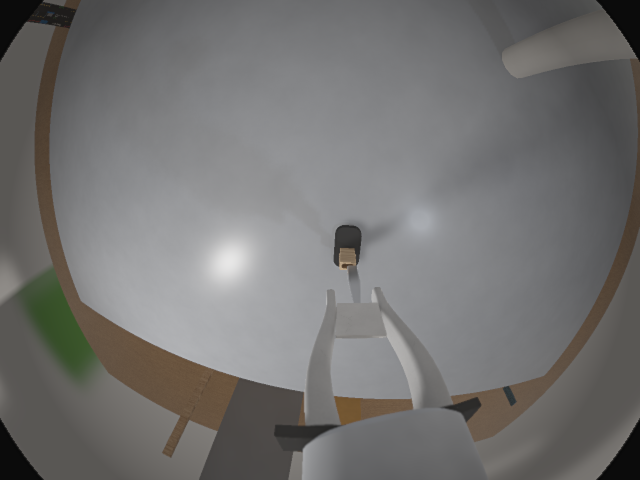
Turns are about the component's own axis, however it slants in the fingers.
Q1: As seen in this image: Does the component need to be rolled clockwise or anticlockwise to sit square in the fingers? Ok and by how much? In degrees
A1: 1° anticlockwise
